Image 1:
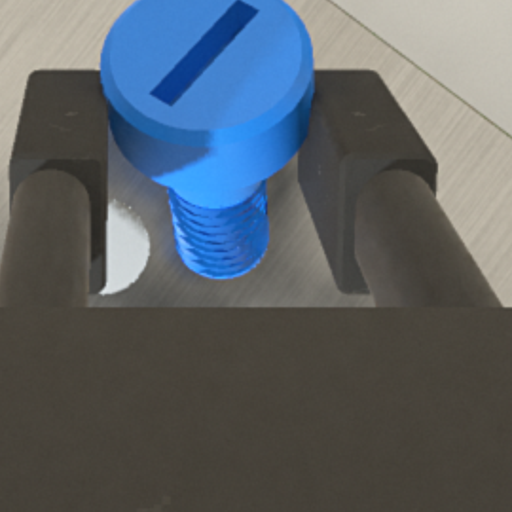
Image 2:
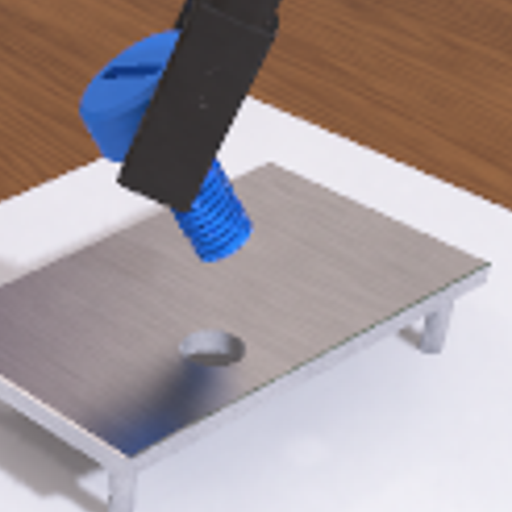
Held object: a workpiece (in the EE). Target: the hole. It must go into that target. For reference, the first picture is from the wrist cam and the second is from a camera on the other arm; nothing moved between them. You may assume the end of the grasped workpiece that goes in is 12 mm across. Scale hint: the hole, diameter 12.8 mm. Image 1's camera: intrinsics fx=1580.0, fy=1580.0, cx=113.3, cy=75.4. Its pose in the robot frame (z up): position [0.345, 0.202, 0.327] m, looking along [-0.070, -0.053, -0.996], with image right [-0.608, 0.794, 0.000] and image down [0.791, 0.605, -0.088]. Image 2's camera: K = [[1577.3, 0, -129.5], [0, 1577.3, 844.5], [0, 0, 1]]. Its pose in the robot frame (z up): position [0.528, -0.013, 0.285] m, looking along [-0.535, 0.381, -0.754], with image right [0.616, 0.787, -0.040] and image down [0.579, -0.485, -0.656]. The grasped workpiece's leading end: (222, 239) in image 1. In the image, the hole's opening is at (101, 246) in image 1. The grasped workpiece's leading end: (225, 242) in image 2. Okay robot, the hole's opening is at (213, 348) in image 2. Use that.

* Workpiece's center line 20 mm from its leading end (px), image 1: (214, 150)
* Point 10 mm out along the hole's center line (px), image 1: (101, 247)
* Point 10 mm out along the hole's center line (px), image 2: (219, 301)
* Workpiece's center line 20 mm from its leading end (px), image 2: (178, 157)
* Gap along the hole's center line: 14 mm
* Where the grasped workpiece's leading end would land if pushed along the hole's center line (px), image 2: (216, 306)
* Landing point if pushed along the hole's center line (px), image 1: (215, 238)

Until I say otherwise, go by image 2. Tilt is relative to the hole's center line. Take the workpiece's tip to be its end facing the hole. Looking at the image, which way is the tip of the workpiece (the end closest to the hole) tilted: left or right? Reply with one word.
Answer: right

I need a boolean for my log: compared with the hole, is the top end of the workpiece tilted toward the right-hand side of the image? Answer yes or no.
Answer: no

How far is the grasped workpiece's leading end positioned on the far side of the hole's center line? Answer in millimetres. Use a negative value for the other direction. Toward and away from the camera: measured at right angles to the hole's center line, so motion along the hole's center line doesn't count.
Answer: +15

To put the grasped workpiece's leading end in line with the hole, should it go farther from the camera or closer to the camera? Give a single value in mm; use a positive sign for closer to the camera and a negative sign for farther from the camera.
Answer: +15

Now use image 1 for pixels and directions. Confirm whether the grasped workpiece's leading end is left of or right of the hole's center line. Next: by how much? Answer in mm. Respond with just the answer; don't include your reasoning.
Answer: 15 mm right

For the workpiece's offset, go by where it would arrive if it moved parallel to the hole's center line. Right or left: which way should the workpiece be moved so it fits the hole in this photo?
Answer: left
